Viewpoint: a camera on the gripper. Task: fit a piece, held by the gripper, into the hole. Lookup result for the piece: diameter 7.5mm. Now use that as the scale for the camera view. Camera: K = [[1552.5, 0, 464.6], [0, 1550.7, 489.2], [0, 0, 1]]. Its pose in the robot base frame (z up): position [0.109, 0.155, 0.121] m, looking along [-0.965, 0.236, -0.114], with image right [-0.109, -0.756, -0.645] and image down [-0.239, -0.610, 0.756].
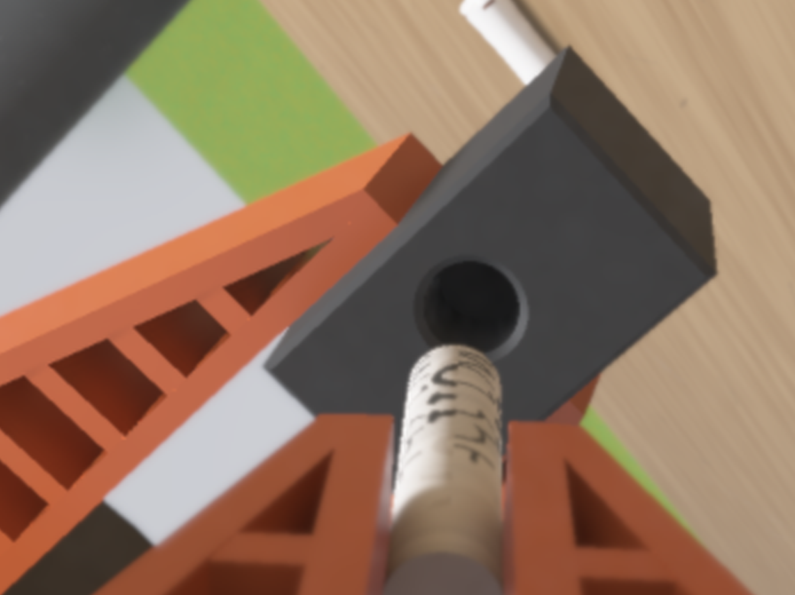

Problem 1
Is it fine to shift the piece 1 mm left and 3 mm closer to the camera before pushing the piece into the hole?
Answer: No. Swing the piece's tail end 5.9° left, pivoting on its tip. Then make that move, and guide it straight in.

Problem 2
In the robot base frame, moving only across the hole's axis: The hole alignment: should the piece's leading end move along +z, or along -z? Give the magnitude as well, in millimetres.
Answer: -z, 2 mm

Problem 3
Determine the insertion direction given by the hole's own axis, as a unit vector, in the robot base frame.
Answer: [-0.79, 0.37, -0.49]

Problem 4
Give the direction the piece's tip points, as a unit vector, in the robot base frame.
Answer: [-0.77, 0.46, -0.43]

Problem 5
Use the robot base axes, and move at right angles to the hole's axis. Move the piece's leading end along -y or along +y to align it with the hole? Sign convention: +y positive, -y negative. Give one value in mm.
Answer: 1

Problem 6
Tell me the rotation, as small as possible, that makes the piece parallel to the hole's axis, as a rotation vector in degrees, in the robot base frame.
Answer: [-4, -2, 4]

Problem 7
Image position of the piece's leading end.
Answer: (454, 388)

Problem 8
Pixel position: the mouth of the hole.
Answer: (470, 310)

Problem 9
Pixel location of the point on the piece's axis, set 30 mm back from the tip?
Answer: (445, 559)

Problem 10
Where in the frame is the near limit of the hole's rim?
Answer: (486, 266)

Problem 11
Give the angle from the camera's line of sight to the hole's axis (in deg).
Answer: 19.0°

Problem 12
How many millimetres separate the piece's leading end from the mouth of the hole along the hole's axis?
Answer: 12 mm

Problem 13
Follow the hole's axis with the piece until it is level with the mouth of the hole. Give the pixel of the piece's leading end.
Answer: (471, 340)

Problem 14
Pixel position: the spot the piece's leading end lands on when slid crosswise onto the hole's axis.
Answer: (453, 356)

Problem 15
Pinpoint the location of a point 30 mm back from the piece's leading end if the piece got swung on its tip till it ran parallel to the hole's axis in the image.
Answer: (396, 551)
